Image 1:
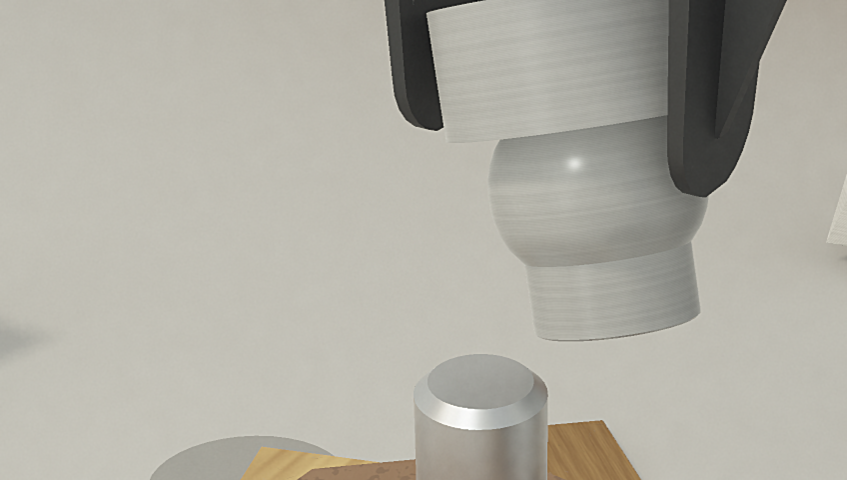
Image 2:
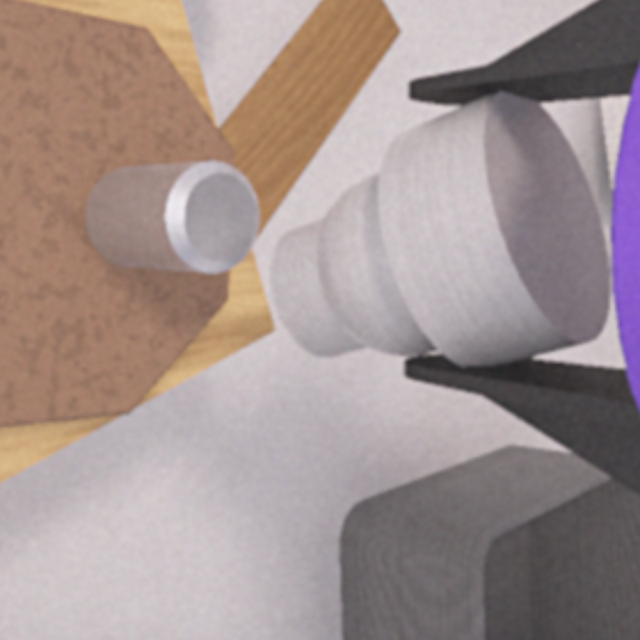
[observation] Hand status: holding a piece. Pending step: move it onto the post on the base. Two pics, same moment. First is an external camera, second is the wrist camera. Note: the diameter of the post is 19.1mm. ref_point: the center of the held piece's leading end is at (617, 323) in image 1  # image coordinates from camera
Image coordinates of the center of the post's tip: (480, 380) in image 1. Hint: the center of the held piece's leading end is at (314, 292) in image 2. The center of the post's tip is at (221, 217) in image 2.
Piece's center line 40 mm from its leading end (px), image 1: (577, 43)
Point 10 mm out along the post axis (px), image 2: (258, 217)
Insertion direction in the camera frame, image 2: [-0.73, -0.01, 0.69]
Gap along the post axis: 5.9 mm
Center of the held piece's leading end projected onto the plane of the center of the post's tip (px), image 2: (292, 290)
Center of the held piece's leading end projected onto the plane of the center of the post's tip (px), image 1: (616, 359)
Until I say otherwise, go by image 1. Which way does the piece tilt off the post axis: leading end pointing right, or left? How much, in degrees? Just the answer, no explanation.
Right, 9°
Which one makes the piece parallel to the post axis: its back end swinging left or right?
Right
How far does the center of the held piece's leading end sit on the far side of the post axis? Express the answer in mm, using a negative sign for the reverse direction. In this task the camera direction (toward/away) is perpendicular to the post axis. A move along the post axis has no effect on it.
6.7
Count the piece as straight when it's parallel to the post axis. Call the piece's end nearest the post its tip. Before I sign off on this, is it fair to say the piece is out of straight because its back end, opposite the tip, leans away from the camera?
Yes
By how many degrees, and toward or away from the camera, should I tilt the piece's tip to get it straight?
19 degrees, away from the camera.
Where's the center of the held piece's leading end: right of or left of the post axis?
Right
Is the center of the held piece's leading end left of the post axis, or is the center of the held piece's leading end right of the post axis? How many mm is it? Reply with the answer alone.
Right, 19.3 mm
